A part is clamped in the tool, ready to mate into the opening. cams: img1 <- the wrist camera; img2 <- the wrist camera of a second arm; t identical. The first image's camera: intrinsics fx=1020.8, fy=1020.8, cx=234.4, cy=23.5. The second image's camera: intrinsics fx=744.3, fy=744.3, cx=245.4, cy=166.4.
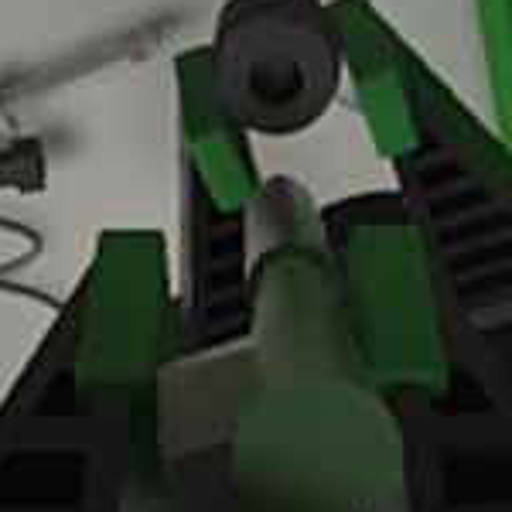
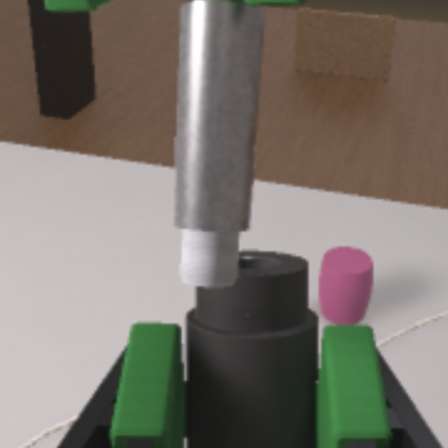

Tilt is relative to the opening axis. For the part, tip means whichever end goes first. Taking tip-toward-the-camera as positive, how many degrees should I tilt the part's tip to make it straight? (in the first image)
4.5 degrees
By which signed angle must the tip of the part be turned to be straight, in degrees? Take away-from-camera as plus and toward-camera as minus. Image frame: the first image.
-4.5°
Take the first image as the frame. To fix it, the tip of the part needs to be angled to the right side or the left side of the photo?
It needs to be angled to the right side.
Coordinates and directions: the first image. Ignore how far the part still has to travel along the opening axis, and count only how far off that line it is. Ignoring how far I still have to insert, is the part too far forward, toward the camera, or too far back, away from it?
It's too far back.
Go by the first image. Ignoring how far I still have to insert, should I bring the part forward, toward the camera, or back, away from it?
I should bring it forward.
